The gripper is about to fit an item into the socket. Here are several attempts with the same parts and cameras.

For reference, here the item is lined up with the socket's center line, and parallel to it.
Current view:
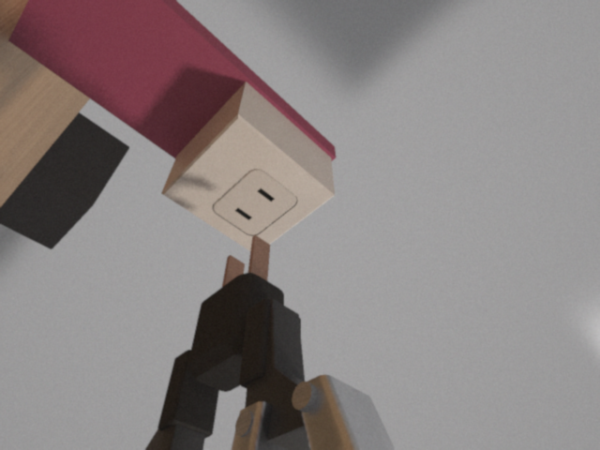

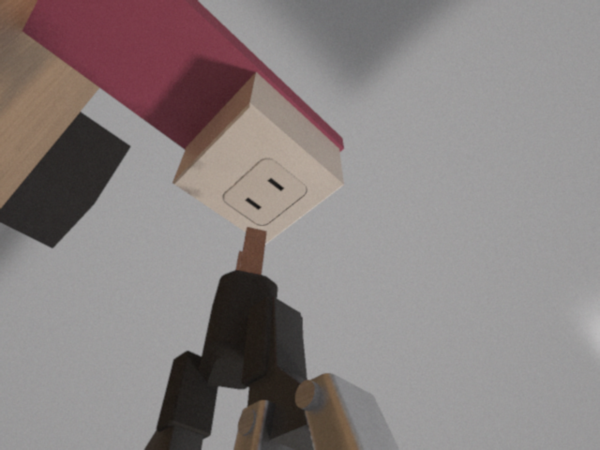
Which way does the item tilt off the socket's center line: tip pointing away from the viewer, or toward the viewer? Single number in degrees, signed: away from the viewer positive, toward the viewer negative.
-6.8
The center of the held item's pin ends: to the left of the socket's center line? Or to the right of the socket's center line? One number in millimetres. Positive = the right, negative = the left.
-2.3
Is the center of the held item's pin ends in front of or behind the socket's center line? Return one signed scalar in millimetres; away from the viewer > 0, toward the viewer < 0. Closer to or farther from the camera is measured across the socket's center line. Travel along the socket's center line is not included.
-1.7
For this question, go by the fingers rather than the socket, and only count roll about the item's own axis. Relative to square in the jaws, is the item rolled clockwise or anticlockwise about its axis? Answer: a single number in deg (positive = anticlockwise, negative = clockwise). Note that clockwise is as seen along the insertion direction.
27.8

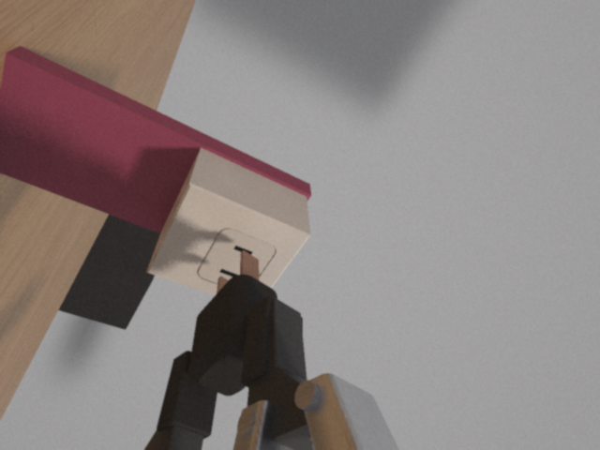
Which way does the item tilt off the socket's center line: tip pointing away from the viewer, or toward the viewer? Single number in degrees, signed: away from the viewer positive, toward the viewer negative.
8.2
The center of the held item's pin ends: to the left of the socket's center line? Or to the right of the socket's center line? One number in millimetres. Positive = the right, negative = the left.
1.0
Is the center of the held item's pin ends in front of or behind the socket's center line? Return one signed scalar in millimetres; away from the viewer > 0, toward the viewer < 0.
-7.4
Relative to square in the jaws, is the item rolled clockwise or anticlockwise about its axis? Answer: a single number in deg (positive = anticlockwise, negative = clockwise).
4.4

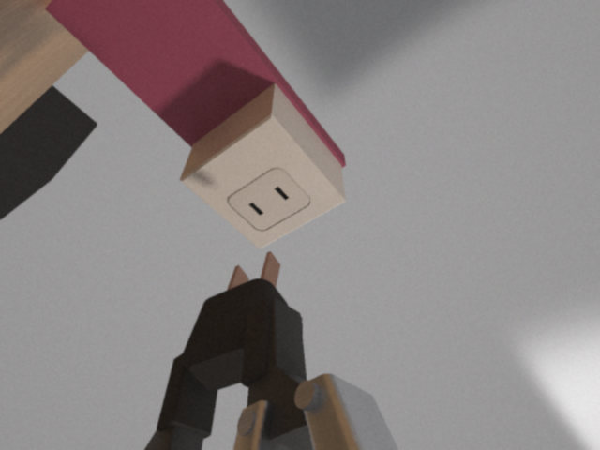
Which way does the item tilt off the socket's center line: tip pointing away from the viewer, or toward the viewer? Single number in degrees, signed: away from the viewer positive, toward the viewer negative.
9.7
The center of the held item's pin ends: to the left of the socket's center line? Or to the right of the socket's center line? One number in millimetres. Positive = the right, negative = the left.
-1.6
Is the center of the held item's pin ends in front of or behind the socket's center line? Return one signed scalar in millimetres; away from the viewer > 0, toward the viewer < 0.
3.7
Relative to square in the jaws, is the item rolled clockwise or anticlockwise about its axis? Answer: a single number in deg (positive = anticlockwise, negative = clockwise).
-14.2

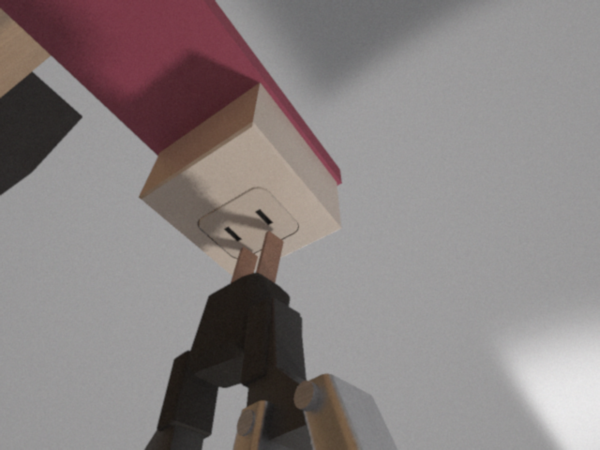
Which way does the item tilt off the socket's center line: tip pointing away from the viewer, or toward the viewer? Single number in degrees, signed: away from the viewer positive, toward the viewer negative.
-6.4
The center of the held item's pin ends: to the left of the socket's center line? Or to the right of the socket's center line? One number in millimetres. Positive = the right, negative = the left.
5.0
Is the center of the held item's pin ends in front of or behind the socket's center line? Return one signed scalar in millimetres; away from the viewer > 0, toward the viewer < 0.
4.8
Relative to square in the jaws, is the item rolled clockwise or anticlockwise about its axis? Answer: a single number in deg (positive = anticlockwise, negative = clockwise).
-0.1
